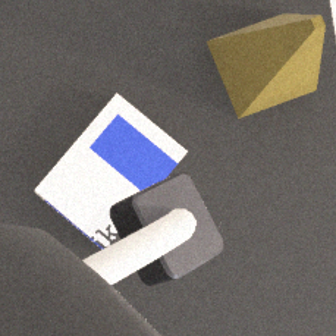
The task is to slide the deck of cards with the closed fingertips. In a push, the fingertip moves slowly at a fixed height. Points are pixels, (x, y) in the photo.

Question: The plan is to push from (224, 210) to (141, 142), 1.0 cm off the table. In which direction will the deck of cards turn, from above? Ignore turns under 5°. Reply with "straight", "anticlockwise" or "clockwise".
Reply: anticlockwise

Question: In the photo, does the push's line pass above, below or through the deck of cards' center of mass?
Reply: Above it

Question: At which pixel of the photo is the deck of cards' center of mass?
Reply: (110, 172)

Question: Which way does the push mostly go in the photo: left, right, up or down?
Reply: left
